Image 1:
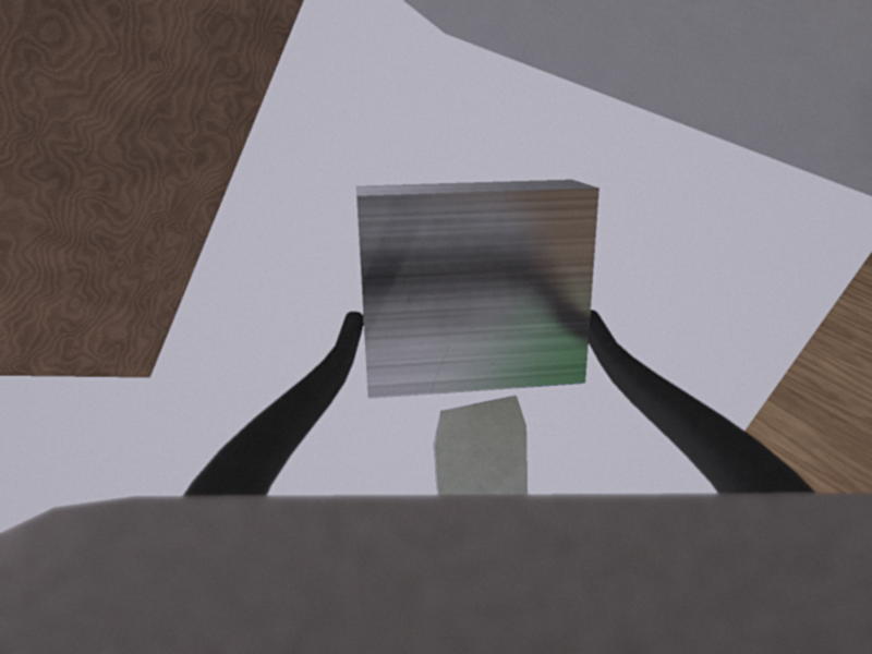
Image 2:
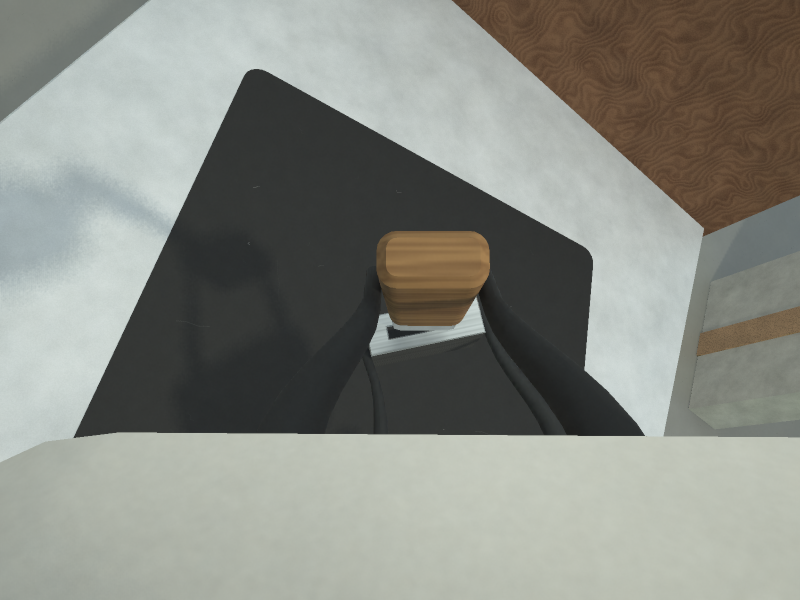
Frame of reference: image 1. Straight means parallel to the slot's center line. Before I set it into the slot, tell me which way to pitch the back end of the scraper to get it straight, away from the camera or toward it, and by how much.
Away from the camera by 2°
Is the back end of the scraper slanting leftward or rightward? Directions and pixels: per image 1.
It slants rightward.
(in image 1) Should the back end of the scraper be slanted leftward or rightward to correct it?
It should be slanted leftward.
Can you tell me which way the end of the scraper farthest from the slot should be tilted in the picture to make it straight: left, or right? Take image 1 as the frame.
Left
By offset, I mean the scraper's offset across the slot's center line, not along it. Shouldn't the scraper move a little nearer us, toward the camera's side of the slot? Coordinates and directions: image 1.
No
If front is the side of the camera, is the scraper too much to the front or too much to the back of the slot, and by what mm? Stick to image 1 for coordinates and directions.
Too much to the front, 2 mm.
